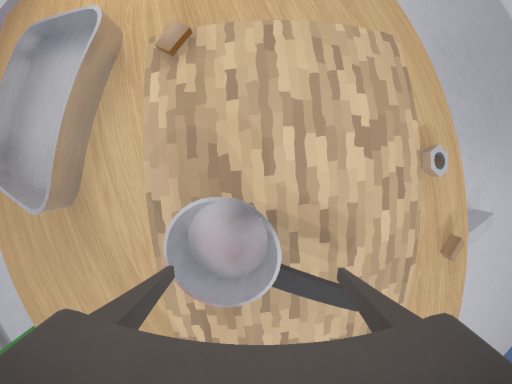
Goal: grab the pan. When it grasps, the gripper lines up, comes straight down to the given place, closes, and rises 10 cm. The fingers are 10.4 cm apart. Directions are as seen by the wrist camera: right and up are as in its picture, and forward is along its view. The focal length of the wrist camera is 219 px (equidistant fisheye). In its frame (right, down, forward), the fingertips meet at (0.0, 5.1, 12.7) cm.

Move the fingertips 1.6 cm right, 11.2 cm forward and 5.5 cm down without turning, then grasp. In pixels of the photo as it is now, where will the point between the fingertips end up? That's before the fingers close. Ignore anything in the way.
(269, 283)

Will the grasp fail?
Yes

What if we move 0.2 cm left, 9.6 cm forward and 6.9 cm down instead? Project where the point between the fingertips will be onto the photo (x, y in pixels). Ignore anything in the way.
(254, 299)

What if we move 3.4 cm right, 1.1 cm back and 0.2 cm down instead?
(315, 283)

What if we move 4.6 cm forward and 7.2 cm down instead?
(255, 328)

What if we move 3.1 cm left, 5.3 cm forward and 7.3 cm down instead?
(222, 323)
